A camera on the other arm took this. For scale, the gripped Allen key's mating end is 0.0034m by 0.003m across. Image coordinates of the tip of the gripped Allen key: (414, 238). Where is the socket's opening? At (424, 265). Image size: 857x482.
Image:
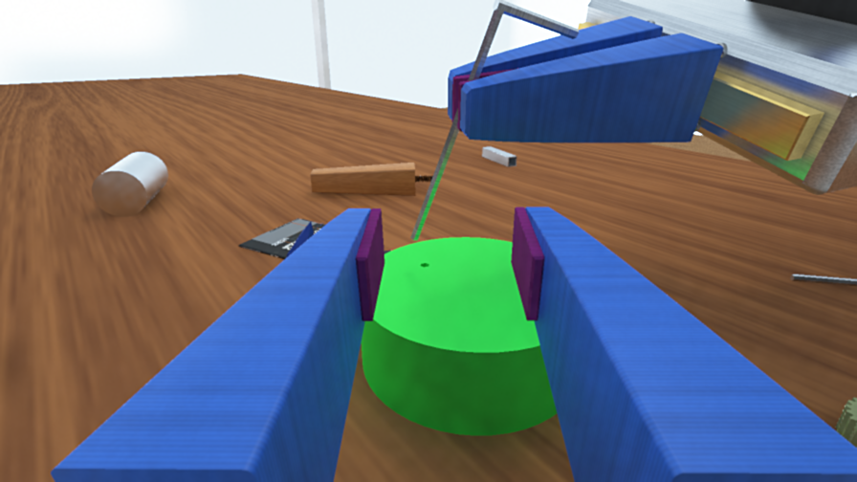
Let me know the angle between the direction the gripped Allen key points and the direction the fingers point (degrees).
69°
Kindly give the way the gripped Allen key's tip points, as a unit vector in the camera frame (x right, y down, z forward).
[-0.32, 0.81, 0.49]
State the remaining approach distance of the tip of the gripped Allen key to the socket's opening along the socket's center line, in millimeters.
12 mm
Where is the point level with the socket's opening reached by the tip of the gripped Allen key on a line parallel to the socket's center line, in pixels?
(414, 267)
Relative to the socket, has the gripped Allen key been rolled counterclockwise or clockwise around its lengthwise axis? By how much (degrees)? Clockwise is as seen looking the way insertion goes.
Can't tell exactly from this view: probably between 35° clockwise and 18° counterclockwise. I'd look again from closer, or from another side.
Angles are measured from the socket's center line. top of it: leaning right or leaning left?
right
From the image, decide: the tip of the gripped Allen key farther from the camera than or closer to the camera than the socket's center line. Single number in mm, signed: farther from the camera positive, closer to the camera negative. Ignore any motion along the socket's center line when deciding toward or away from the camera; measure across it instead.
-2
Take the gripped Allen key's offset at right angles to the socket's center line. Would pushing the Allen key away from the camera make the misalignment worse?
No
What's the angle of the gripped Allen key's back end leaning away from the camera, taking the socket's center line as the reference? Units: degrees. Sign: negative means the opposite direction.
-8
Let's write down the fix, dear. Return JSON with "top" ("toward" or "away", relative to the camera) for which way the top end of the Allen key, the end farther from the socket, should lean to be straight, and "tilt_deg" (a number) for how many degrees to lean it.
{"top": "away", "tilt_deg": 8}
